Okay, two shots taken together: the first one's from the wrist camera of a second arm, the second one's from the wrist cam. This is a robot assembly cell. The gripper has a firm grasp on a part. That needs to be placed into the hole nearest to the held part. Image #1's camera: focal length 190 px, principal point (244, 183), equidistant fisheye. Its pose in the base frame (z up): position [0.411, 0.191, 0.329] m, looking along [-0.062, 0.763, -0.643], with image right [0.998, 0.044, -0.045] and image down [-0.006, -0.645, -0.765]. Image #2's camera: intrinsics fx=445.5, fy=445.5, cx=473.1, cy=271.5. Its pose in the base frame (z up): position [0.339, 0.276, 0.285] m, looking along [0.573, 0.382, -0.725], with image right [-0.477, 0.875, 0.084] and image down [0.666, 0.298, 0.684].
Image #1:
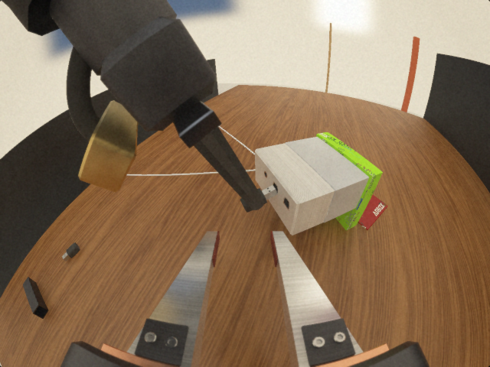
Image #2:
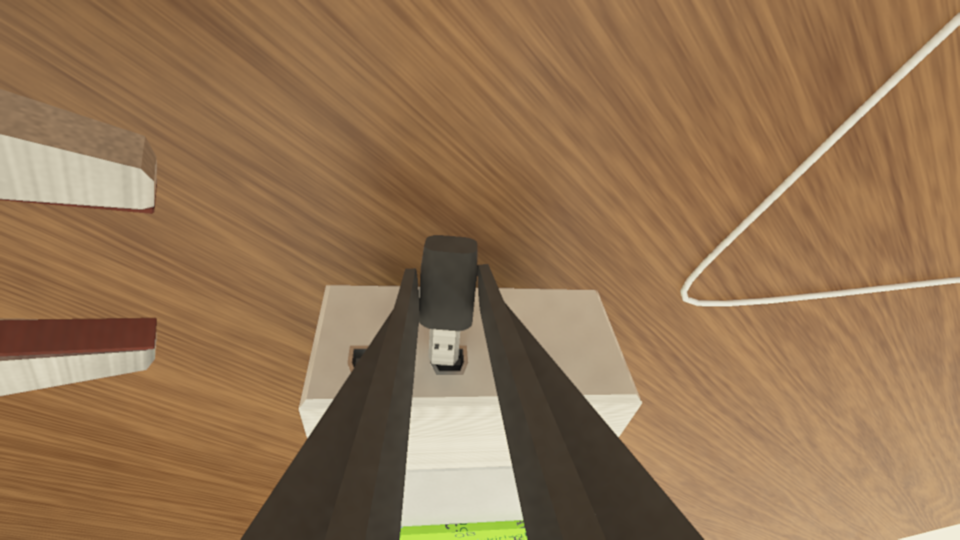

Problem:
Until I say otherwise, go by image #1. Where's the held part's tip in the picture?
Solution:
(274, 189)

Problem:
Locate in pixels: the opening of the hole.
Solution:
(275, 187)

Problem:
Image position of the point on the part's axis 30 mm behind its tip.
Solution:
(246, 204)

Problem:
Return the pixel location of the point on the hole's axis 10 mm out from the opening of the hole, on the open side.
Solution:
(265, 190)

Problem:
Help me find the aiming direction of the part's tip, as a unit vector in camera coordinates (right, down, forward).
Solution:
[0.88, -0.47, 0.01]

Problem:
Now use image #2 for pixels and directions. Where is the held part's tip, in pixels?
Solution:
(443, 357)

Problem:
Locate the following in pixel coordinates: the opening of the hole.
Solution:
(449, 359)

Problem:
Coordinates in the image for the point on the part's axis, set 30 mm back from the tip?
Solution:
(450, 255)

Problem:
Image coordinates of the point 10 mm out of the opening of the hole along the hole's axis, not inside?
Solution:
(451, 336)

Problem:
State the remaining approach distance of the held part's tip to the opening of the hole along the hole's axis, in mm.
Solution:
1.3 mm

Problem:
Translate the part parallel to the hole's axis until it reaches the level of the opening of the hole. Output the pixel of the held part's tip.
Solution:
(442, 359)

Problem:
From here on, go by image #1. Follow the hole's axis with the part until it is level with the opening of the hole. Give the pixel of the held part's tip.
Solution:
(276, 188)

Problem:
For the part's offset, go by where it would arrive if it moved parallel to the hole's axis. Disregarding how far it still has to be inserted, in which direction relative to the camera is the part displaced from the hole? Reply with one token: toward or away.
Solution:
toward

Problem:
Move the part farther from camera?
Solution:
Yes

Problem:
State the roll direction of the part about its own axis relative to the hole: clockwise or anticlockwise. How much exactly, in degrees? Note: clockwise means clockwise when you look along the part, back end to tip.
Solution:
clockwise, 7.2 deg

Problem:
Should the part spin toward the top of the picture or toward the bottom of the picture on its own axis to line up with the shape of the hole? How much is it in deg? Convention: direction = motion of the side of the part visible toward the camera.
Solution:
up, 7.2 deg

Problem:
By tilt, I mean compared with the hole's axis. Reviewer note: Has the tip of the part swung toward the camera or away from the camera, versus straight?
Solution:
The tip has swung 13.6° toward the camera.

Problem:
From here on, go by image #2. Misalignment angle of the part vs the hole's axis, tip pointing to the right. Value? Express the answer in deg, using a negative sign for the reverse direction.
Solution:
1.9

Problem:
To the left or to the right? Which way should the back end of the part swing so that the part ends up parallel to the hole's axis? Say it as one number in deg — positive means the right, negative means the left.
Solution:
1.9

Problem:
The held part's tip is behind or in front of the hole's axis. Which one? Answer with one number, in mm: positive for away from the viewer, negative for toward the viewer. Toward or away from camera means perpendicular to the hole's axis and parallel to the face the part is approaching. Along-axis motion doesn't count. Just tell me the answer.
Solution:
-0.2
